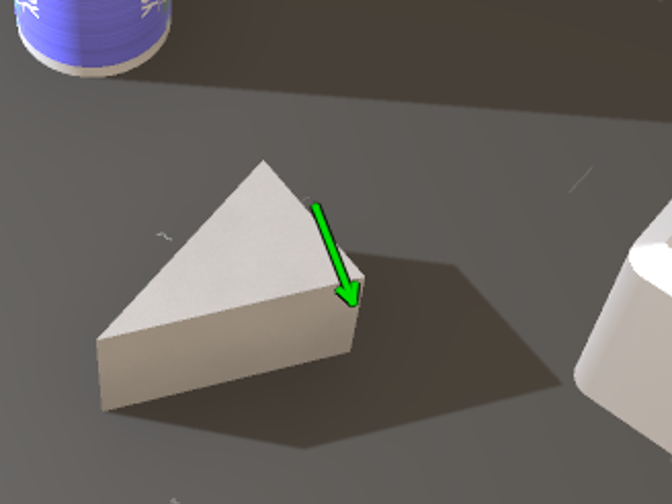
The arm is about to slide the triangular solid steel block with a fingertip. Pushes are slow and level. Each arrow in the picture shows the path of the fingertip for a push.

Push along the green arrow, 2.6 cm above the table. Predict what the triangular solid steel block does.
It slides, and turns clockwise by about 15° (seen from above).
